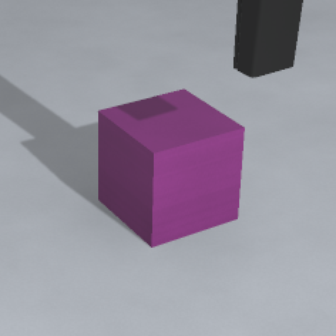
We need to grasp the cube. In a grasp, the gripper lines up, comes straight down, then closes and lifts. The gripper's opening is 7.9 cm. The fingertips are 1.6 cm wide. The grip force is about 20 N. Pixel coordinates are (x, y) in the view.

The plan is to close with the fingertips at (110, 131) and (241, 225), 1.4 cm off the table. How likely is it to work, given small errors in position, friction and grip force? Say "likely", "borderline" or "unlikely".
likely
